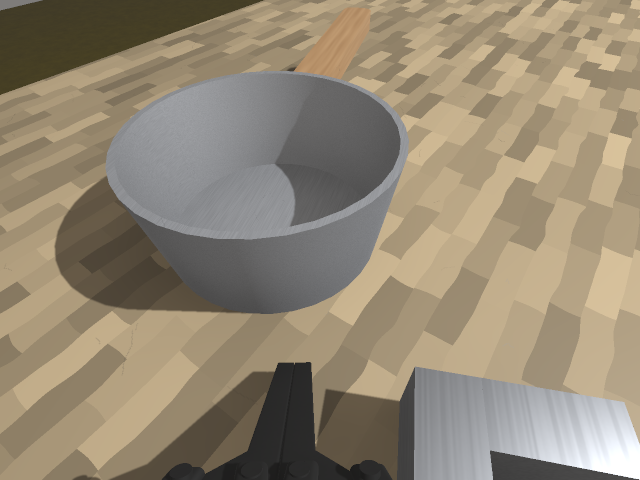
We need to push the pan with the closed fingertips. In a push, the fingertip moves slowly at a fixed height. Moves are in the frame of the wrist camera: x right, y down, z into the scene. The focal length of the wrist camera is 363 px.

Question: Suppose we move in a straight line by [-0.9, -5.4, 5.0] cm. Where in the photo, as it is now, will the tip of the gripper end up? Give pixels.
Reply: [284, 241]

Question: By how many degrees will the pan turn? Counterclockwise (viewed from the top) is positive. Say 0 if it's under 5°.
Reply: 0
